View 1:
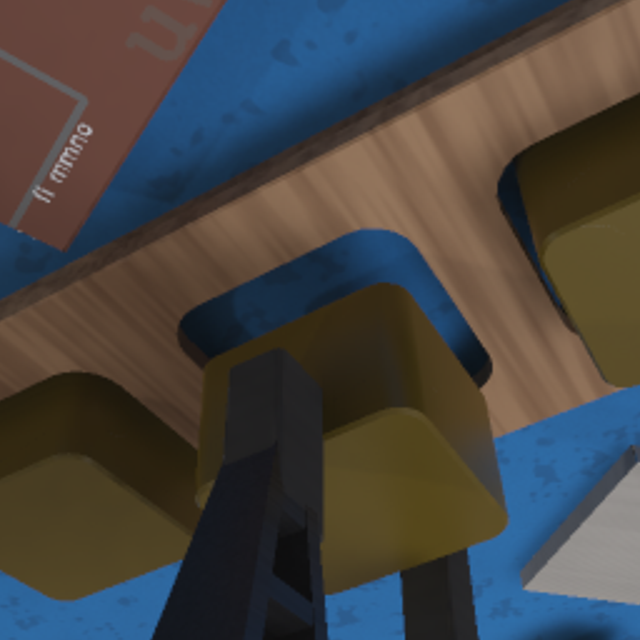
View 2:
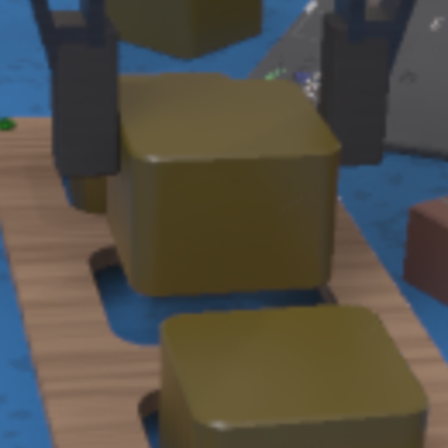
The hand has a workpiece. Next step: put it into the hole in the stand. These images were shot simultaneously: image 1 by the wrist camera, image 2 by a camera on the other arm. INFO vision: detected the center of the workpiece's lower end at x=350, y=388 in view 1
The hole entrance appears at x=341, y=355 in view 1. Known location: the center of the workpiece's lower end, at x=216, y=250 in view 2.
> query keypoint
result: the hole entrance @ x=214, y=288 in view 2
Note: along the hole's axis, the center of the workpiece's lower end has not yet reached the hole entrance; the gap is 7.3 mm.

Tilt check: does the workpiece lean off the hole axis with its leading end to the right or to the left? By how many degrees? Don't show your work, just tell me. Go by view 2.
0°

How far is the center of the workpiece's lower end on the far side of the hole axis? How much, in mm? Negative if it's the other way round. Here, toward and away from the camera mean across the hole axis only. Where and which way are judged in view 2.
-1.2

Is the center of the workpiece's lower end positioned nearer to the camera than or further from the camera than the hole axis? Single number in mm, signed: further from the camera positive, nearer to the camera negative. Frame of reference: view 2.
-1.2

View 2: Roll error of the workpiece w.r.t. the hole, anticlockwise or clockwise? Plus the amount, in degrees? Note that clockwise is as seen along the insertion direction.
0°

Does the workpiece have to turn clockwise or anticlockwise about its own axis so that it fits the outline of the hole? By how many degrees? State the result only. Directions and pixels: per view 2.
0°
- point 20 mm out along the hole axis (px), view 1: x=346, y=458
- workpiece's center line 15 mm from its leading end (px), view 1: x=355, y=468
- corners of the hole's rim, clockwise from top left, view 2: x=82, y=246, x=299, y=235, x=357, y=334, x=117, y=349
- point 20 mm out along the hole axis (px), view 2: x=217, y=174
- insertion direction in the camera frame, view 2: [-0.06, 0.80, 0.59]
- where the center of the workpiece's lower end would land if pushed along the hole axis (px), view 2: x=215, y=291
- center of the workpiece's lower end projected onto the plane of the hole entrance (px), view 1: x=348, y=352
